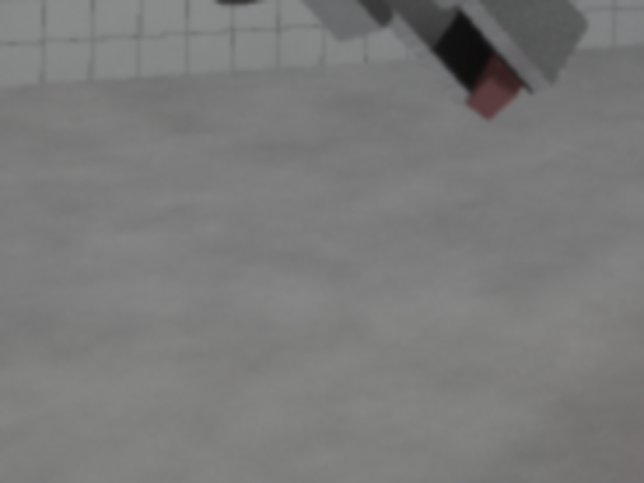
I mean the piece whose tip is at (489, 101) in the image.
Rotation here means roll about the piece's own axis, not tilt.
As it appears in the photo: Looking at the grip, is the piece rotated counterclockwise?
Yes

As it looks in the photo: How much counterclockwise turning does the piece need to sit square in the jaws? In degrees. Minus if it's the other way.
-18.6

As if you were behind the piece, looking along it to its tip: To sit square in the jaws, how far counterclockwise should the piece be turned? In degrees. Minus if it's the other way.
18.6
